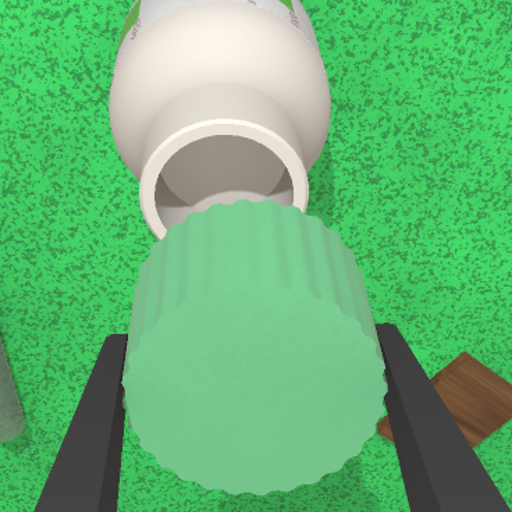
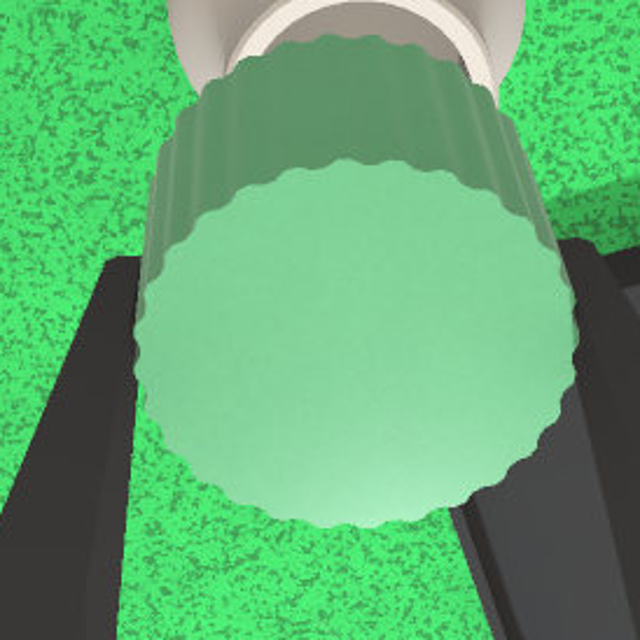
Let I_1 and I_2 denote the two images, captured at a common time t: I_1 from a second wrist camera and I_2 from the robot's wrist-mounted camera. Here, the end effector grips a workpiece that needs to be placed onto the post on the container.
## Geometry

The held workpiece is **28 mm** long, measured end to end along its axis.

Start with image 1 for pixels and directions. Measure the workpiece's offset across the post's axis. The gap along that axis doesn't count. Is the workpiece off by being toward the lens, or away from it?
Away from the lens, 3 mm.

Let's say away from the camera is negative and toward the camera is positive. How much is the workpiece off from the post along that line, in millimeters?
-3 mm

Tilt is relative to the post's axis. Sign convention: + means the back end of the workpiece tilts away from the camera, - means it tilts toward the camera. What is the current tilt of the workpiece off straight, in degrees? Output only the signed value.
-3.3
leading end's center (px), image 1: [249, 301]
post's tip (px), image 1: [224, 197]
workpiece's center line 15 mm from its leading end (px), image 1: [252, 349]
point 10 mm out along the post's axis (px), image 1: [225, 222]
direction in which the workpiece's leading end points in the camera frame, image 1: [-0.01, -0.48, 0.88]
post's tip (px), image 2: [360, 108]
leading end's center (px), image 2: [341, 208]
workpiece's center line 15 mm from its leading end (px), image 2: [349, 281]
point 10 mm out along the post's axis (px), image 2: [364, 139]
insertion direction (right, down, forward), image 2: [-0.02, -0.38, 0.93]
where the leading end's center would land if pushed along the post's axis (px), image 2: [330, 90]
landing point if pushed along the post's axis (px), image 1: [242, 207]

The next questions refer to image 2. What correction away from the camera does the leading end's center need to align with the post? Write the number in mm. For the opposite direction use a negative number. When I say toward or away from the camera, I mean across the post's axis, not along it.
3

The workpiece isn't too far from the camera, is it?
No, it isn't.
